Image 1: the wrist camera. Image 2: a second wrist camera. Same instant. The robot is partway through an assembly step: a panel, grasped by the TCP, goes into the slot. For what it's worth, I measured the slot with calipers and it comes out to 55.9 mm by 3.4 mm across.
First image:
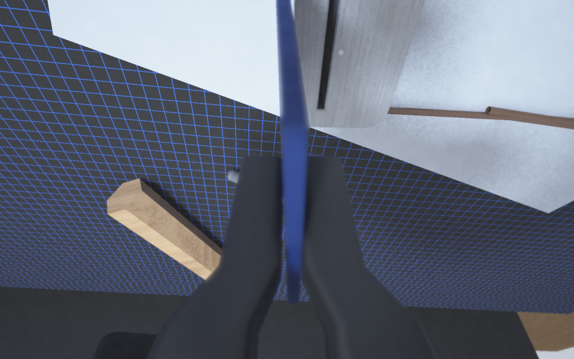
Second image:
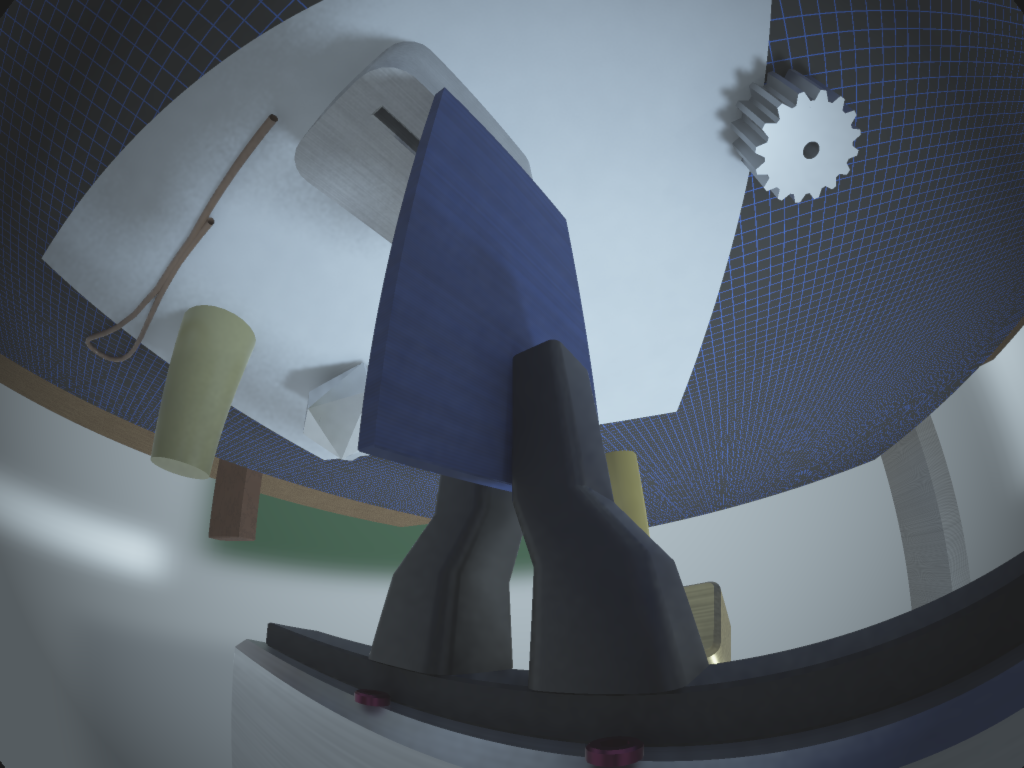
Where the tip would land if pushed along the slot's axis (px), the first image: (281, 37)
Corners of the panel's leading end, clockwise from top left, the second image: (435, 94), (444, 86), (566, 219), (557, 223)
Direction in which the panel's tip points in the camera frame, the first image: [-0.04, -0.74, 0.67]

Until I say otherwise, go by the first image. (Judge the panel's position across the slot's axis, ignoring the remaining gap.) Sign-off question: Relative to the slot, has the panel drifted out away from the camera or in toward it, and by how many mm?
In toward the camera, 8 mm

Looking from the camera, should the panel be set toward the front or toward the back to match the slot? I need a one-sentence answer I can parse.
It should be set toward the back.
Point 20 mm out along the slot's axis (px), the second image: (440, 212)
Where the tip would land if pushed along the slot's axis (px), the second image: (507, 151)

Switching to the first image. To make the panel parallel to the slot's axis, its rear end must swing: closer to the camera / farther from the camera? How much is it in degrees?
Farther, 0.6°

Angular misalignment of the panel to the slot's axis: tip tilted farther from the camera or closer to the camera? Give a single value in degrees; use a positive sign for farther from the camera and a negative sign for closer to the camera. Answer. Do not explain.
0.6
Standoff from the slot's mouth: 6 mm
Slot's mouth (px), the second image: (445, 173)
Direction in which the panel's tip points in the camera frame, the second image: [-0.04, -0.90, 0.44]
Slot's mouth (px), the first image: (328, 51)

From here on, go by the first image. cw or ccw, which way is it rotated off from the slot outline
ccw

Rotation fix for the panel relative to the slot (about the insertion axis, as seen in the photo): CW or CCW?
CW
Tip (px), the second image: (509, 160)
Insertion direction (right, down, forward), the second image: [-0.07, -0.88, 0.47]

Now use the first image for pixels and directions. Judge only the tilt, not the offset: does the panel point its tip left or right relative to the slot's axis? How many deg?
Left, 3.0°
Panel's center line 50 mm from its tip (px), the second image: (516, 299)
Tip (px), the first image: (281, 44)

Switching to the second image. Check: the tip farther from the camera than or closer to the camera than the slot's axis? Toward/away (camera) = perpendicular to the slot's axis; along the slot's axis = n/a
Closer

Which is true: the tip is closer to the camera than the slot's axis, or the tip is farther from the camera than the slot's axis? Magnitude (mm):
Closer, 7 mm

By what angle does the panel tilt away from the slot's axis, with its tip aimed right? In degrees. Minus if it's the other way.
1.7
